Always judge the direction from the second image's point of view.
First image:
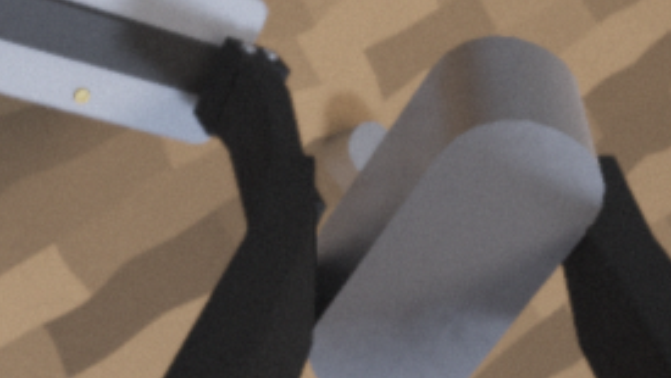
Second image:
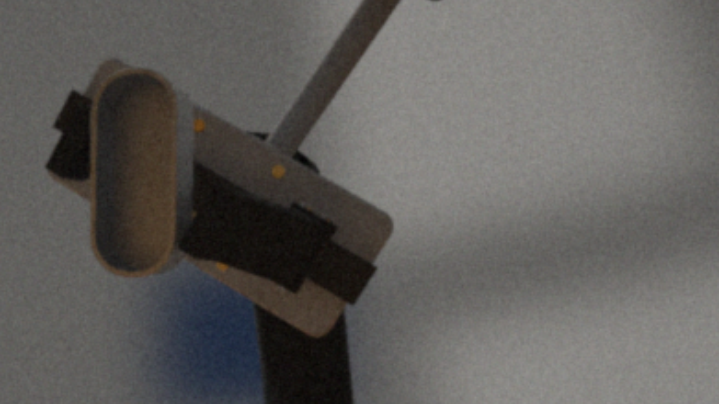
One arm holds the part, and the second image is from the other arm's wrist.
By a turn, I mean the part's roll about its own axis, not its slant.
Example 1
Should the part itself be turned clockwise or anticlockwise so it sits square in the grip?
Clockwise
